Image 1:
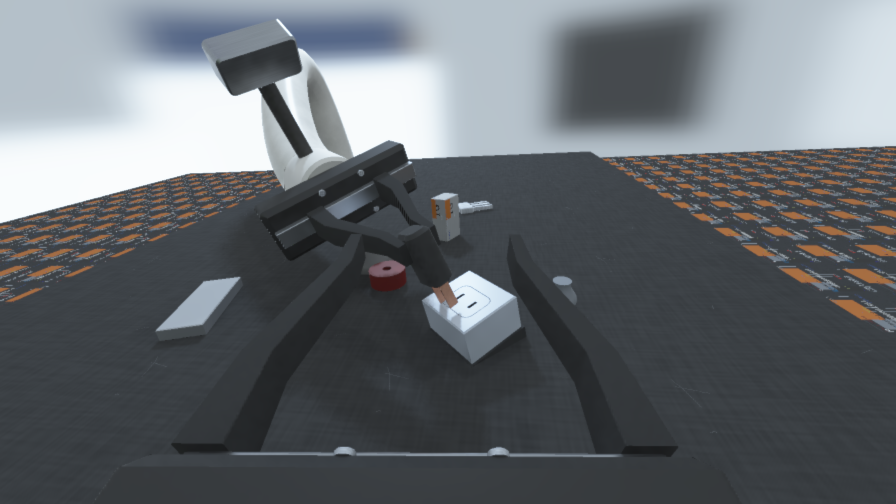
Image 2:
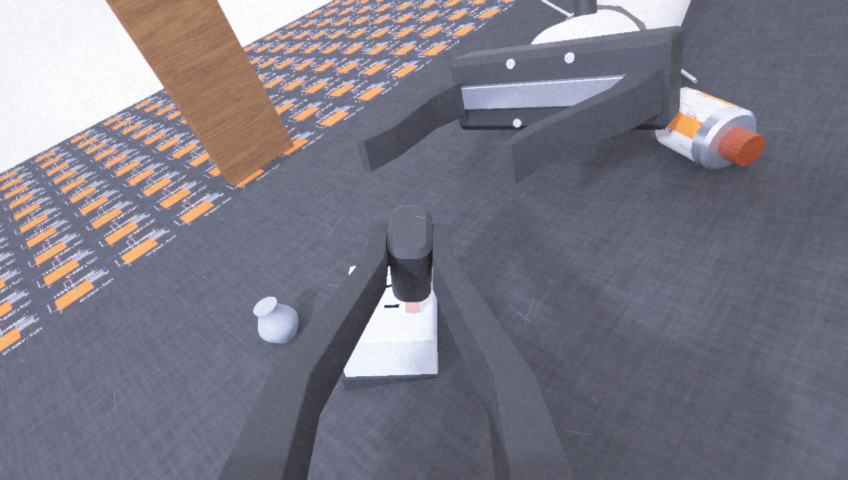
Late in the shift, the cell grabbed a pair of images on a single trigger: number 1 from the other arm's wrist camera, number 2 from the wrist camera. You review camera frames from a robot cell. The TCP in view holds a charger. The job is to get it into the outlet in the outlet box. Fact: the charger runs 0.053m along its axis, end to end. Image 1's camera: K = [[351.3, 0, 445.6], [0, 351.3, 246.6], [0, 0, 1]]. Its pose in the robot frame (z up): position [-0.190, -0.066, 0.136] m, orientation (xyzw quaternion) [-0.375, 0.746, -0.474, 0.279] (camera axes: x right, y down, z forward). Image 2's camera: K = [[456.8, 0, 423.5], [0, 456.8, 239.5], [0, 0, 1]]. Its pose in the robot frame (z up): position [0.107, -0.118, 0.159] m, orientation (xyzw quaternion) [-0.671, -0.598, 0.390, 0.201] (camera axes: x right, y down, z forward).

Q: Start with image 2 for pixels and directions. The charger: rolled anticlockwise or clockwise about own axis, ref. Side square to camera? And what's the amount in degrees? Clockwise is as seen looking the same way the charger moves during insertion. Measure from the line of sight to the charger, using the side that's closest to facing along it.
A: clockwise, 3 degrees
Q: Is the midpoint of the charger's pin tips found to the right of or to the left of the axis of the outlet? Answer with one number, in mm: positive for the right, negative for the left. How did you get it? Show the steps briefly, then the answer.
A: Leading end at x=412, y=299, outlet at x=392, y=295
Gap along the axis ≈ 2.0 mm
Pushed straight in, it lands at x=413, y=302
Its miss has a component of 19.3 px to the right
Scale that way ≈ 2.21 px/mm
Offset = 19.3 / 2.21 = 8.7 mm
So: 8.7
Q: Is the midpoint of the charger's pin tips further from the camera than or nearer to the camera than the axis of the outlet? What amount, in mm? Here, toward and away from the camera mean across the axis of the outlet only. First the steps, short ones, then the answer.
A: Image 2: leading end at x=412, y=299, outlet at x=392, y=295
Image 1: leading end at x=449, y=303, outlet at x=465, y=300
Let g be the gap along the axis, d the offset away from image 2's camera, and s the offset to the right in image 2
s ≈ 8.7 mm
In image 2 it looks -3.1 mm out along the axis: 0.69 g + 0.72 d - 0.02 s = -3.1
In image 1 it looks 1.0 mm out along the axis: 0.78 g - 0.48 d - 0.39 s = 1.0
Solving: g = 2.0 mm, d = -6.0 mm
So: nearer, 6.0 mm
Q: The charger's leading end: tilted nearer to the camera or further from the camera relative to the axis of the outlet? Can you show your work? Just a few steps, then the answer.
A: Leading end at x=412, y=299
50 mm back along its center line: x=410, y=232
If it were straight, that would be at x=399, y=208
The difference has a component of 21.3 px nearer to the camera
At about 1.65 px/mm, that's 21.3 / 1.65 = 12.9 mm
Its tail end leans asin(12.9 / 50) = 15° that way, so its leading end points further from the camera
So: further
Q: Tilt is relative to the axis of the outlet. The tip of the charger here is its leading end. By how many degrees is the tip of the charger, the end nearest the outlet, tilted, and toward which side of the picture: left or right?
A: 2° to the left
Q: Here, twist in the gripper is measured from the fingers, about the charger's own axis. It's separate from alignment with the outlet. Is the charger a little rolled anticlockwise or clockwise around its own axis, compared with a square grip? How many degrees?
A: 0 degrees
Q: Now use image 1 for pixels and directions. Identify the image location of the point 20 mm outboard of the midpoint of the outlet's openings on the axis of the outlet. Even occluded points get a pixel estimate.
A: x=459, y=275
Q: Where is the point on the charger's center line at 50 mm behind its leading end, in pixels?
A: x=413, y=234
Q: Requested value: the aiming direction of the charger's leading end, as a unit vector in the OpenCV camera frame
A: [0.42, 0.85, 0.31]
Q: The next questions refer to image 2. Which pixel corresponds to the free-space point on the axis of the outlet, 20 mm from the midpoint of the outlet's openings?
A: x=386, y=263
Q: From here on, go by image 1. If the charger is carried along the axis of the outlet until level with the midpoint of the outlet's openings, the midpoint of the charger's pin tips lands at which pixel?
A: x=449, y=305
